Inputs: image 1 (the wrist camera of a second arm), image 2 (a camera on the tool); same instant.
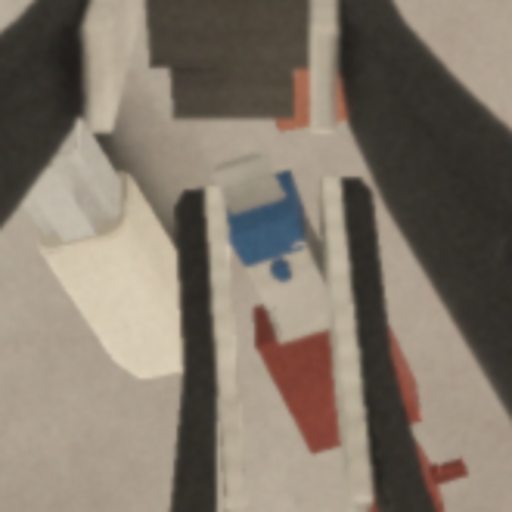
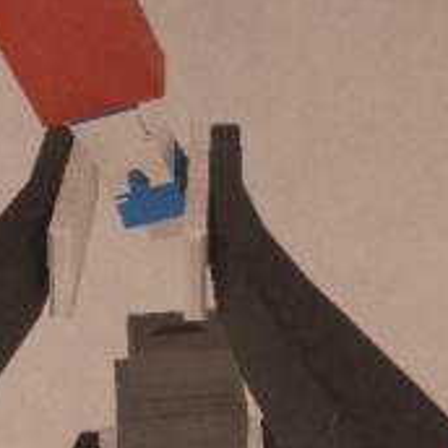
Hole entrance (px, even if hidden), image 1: (235, 96)
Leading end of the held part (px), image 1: (237, 161)
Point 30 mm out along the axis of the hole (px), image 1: (243, 307)
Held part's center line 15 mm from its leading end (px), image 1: (291, 270)
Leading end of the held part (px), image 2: (178, 232)
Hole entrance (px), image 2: (179, 329)
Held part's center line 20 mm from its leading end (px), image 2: (107, 97)
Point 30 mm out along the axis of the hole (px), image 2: (176, 95)
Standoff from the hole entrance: 11.2 mm
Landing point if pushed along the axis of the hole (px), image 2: (178, 313)
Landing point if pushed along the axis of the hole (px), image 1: (234, 77)
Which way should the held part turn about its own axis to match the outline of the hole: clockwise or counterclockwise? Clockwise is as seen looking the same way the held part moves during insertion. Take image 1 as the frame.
Counterclockwise
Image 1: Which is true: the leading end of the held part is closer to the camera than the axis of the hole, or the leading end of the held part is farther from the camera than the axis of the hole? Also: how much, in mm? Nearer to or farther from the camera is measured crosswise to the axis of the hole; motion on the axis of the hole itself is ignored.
2.4 mm farther
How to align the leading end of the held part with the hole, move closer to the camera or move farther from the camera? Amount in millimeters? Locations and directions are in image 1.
2.4 mm closer
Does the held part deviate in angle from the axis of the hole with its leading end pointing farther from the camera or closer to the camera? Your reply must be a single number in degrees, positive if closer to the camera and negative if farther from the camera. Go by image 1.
-7
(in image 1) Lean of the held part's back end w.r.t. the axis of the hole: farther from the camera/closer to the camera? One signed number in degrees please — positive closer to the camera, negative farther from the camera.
7
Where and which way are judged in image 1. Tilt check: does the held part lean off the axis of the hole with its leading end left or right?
Left
